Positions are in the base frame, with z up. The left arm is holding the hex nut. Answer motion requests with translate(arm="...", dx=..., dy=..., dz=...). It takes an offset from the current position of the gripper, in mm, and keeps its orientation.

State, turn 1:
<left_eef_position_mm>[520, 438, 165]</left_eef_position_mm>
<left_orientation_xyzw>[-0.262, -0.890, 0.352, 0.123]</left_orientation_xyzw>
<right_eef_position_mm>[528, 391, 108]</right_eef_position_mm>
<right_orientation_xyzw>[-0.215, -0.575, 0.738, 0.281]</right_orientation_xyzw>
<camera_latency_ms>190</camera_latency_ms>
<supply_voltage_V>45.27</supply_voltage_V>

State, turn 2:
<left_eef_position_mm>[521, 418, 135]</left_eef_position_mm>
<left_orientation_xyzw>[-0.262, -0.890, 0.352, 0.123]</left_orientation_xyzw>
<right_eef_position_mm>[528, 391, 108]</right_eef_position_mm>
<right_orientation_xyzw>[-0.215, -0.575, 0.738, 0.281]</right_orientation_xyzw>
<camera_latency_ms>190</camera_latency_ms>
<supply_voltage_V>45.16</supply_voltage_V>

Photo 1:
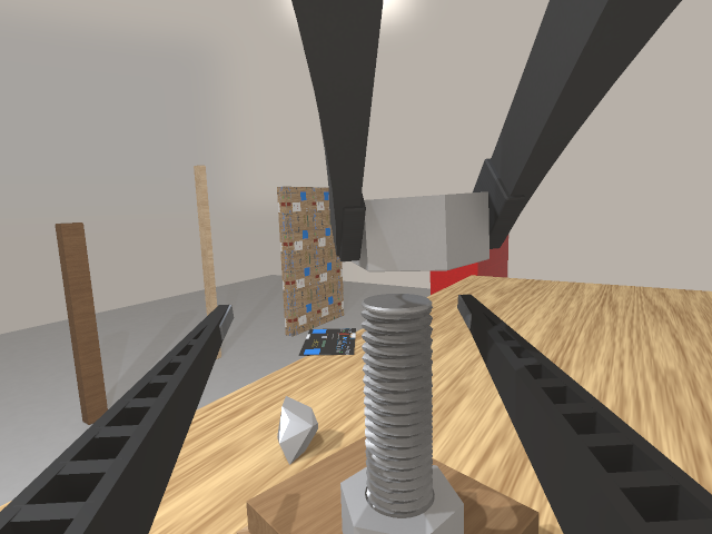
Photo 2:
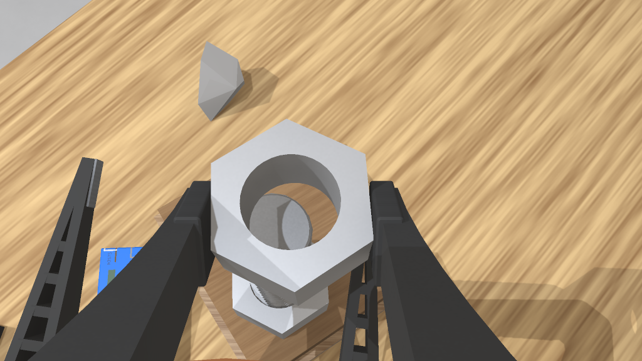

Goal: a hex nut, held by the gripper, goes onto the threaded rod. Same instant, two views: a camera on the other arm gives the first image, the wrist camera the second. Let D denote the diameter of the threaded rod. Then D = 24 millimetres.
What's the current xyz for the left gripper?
[521, 418, 135]
